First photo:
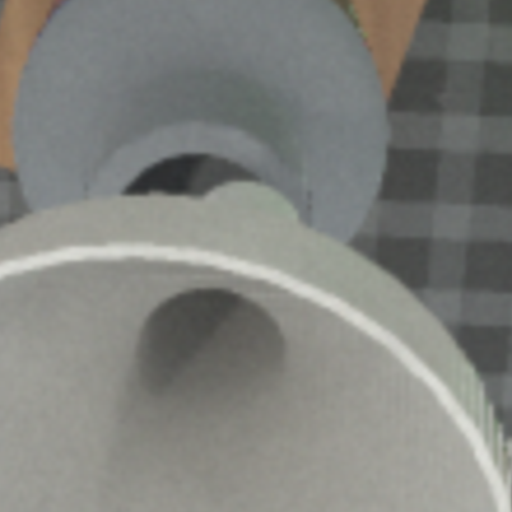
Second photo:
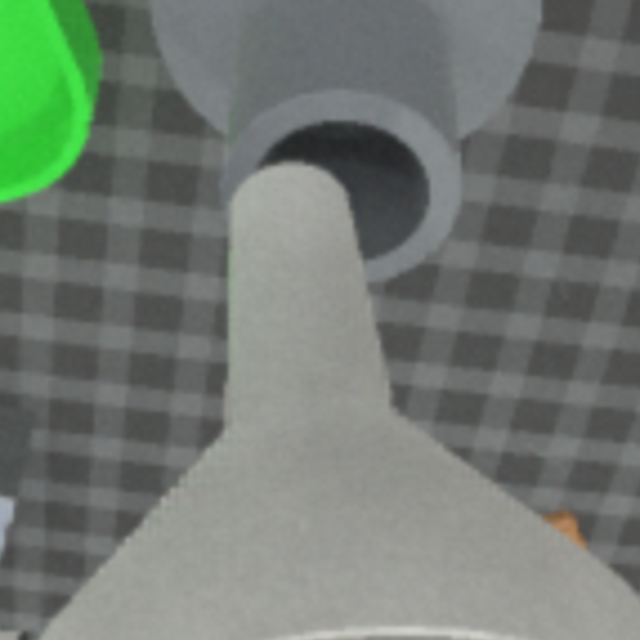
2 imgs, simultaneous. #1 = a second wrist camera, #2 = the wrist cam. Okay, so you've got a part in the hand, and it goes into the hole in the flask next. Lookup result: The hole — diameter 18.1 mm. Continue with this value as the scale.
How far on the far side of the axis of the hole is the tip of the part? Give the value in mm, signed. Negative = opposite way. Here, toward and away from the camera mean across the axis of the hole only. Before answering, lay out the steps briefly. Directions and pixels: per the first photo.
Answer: The first photo: tip at (244, 236), hole at (195, 236)
The second photo: tip at (289, 211), hole at (341, 194)
Let g be the gap along the axis, d the offset away from the first photo's camera, and s the offset to the right in the first photo
s ≈ 5.1 mm
In the first photo it looks -0.1 mm out along the axis: 0.33 g + 0.94 d - 0.04 s = -0.1
In the second photo it looks 1.9 mm out along the axis: 0.59 g - 0.8 d - 0.06 s = 1.9
Solving: g = 2.6 mm, d = -0.8 mm
=> -0.8
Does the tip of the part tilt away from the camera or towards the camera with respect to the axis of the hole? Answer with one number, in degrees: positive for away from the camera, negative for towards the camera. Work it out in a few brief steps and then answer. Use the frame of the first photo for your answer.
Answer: Tip at (244, 236)
50 mm back along its center line: (187, 448)
If it were straight, that would be at (253, 451)
The difference has a component of 1.3 px towards the camera
At about 11.73 px/mm, that's 1.3 / 11.73 = 0.1 mm
Its tail end leans asin(0.1 / 50) = 0° that way
=> 0
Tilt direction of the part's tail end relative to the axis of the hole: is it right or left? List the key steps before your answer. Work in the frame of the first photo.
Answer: Tip at (244, 236)
50 mm back along its center line: (187, 448)
If it were straight, that would be at (253, 451)
The difference has a component of 66.6 px left
At about 13.18 px/mm, that's 66.6 / 13.18 = 5.1 mm
Its tail end leans asin(5.1 / 50) = 6° that way, so its tip points right
=> Left
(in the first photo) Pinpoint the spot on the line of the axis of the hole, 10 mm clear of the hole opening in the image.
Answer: (194, 269)
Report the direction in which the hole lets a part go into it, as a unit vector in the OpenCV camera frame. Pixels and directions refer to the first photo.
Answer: [0.04, -0.22, 0.98]
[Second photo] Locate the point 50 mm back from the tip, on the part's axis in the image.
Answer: (329, 600)
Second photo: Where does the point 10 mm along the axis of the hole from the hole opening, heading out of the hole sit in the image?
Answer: (339, 255)
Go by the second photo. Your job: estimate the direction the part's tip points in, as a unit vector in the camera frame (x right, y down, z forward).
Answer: [-0.08, -0.61, 0.79]
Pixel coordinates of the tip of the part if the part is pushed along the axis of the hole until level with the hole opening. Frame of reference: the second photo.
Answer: (290, 196)
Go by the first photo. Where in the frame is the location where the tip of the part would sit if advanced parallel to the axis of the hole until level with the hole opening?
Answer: (244, 228)
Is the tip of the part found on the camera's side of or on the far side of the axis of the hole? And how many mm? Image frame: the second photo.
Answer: Far side, 0.6 mm
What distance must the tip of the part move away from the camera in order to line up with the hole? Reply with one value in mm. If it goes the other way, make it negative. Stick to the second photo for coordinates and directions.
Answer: -0.6
